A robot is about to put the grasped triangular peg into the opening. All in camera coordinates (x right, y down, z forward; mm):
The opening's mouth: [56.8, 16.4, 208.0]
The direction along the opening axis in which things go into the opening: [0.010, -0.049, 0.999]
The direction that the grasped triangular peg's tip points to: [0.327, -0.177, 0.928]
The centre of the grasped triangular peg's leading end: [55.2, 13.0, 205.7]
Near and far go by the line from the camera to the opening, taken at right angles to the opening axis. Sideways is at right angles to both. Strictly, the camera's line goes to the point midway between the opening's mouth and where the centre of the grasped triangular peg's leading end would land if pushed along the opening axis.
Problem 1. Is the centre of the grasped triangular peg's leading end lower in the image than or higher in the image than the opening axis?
higher
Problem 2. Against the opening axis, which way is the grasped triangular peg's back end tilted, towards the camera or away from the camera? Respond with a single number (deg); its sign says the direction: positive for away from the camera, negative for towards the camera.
-14.0
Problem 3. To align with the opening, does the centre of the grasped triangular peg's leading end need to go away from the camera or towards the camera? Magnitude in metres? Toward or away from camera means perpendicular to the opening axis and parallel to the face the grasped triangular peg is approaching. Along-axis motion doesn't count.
0.0029 m away
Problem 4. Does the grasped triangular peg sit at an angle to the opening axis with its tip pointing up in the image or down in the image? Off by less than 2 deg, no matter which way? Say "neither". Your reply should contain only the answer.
up
